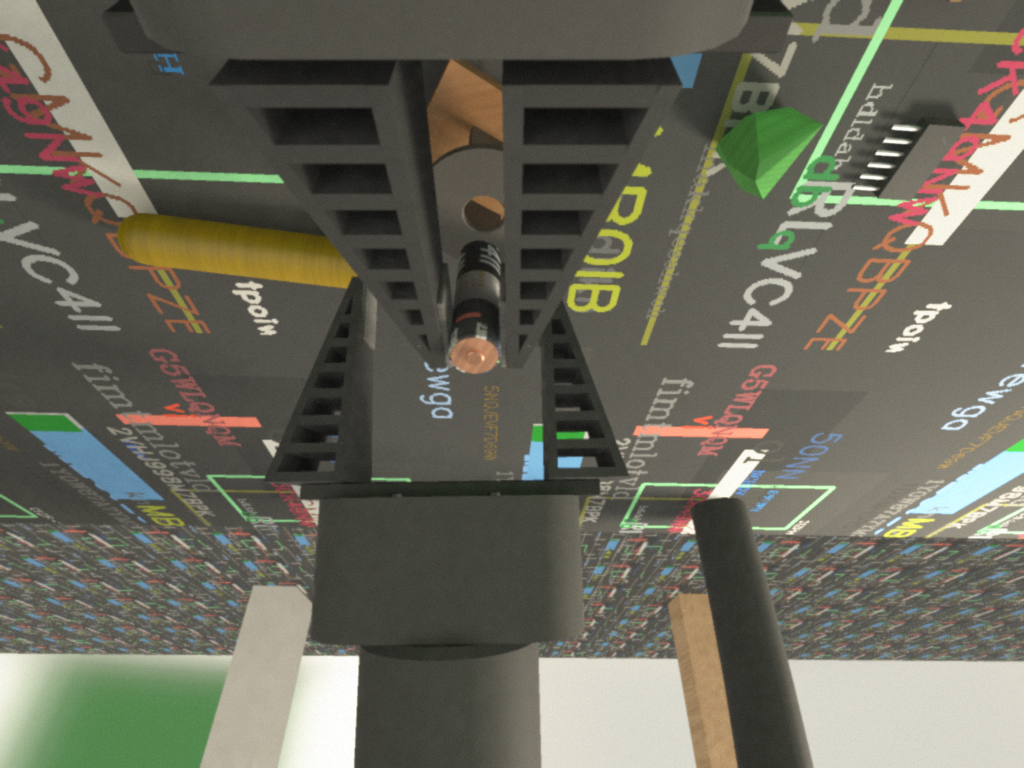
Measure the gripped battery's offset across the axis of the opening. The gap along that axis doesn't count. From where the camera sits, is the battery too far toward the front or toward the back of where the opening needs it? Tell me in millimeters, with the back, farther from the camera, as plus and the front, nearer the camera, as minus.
-3.5 mm
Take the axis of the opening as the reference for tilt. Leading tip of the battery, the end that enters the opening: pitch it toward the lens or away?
Toward the lens
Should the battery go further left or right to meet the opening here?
right
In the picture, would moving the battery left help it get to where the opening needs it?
No
